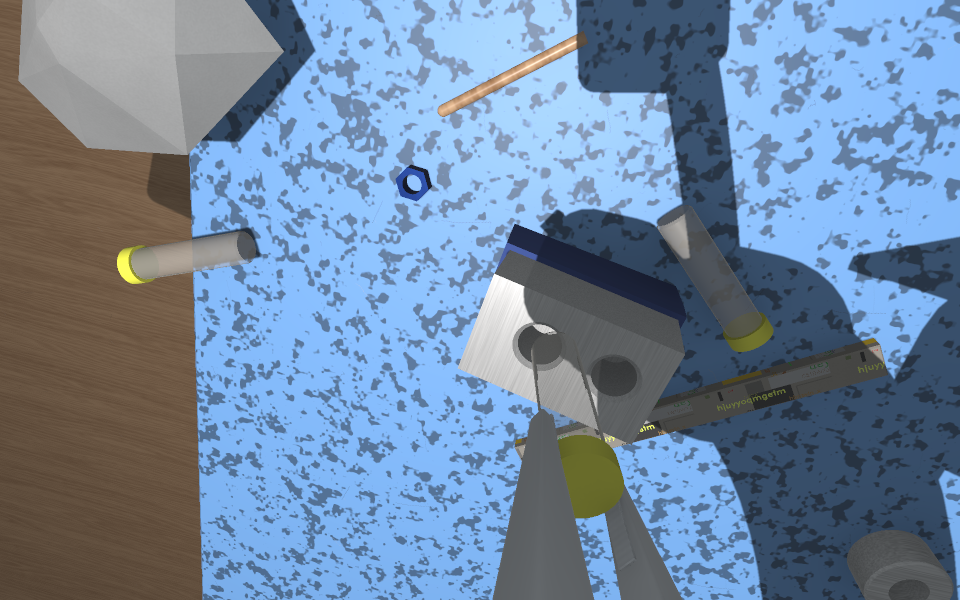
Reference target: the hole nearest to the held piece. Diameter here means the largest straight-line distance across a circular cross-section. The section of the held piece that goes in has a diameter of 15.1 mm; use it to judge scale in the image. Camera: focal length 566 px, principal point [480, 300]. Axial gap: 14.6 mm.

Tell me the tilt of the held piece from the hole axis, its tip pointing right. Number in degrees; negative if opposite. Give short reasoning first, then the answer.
Tip at [554, 351]
50 mm back along its center line: [574, 448]
If it were straight, that would be at [530, 441]
The difference has a component of 44.9 px right
At about 4.19 px/mm, that's 44.9 / 4.19 = 10.7 mm
Its tail end leans asin(10.7 / 50) = 12° that way, so its tip points left
Final answer: -12
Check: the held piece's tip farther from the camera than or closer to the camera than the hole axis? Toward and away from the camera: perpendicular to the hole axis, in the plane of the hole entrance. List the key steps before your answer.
Tip at [554, 351], hole at [539, 346]
Gap along the axis ≈ 14.6 mm
Pushed straight in, it lands at [559, 332]
Its miss has a component of 19.5 px closer to the camera
Scale that way ≈ 2.57 px/mm
Offset = 19.5 / 2.57 = 7.6 mm
Final answer: Closer
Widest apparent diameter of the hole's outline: 45 px
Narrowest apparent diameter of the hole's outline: 39 px
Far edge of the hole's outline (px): [533, 365]
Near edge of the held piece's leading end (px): [559, 332]
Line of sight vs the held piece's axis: 29°
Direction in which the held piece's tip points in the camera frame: [0.02, -0.39, 0.92]
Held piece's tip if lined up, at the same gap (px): [532, 366]
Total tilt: 12°
